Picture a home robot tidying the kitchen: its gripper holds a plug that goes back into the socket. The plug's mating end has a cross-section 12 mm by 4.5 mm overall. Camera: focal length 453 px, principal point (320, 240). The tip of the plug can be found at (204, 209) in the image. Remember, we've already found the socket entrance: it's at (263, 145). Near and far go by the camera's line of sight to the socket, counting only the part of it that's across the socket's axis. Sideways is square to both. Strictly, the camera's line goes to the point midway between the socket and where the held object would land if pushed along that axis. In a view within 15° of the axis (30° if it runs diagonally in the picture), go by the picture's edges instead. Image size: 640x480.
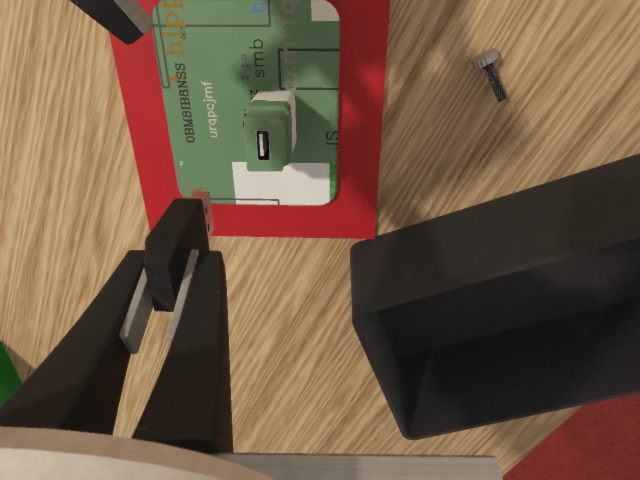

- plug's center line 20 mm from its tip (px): (184, 244)
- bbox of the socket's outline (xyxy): [256, 131, 269, 160]
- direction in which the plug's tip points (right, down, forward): [0.02, -0.50, 0.87]
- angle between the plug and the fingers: 16°
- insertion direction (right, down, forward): [0.04, -0.49, 0.87]
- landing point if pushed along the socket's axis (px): (246, 141)
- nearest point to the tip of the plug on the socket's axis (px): (228, 215)

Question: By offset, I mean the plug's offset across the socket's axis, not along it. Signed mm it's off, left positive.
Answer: 6.8 mm

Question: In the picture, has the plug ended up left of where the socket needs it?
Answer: Yes

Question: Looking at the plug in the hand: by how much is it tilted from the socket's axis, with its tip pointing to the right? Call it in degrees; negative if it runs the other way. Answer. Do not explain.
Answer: -1
